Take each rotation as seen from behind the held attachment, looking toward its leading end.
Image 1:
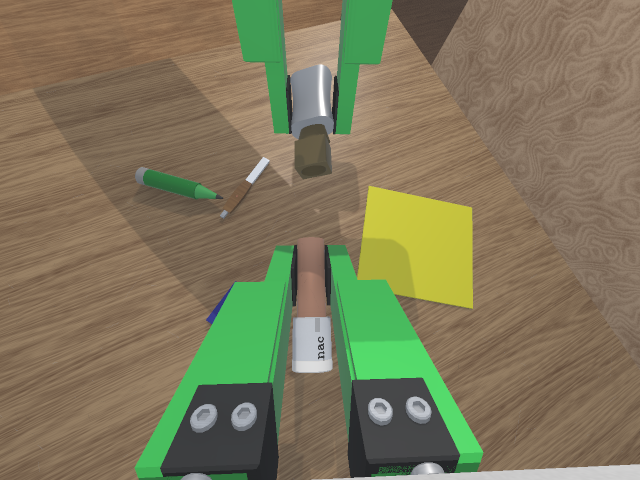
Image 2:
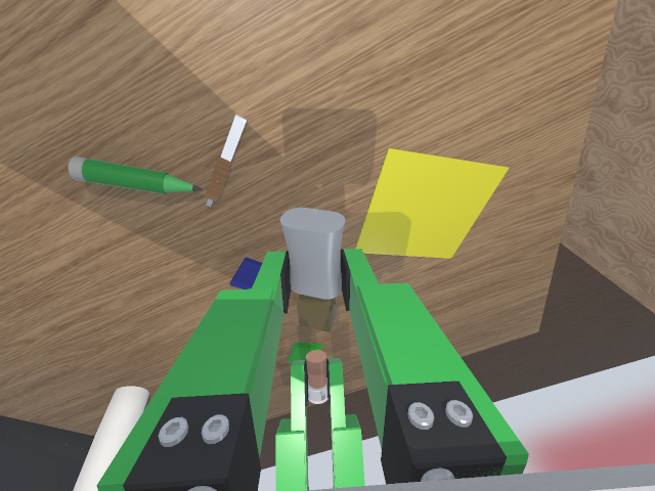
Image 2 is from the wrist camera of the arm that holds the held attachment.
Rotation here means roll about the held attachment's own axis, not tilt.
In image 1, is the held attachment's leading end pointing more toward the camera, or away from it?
Toward

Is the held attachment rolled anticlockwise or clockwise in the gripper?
Clockwise

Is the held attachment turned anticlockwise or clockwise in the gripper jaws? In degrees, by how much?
Clockwise, 19°
